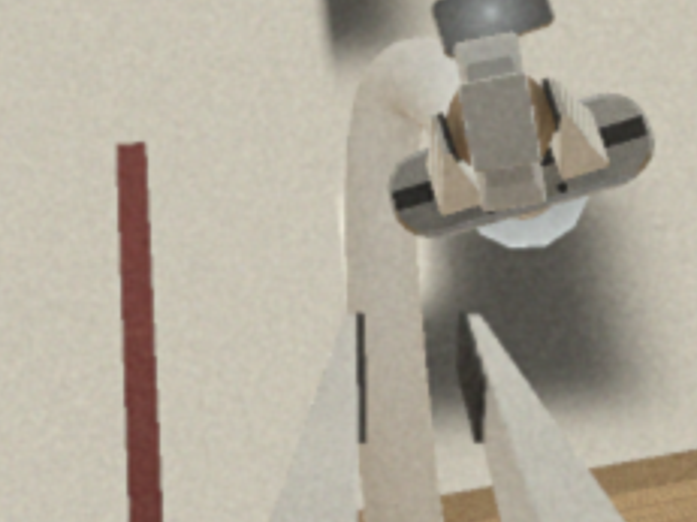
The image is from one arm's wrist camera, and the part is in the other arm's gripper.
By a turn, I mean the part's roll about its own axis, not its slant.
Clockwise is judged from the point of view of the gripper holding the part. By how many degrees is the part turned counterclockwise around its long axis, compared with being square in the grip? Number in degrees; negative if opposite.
8

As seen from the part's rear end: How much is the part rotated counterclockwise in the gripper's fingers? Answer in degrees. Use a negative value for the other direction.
8

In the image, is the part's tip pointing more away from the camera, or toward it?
Toward
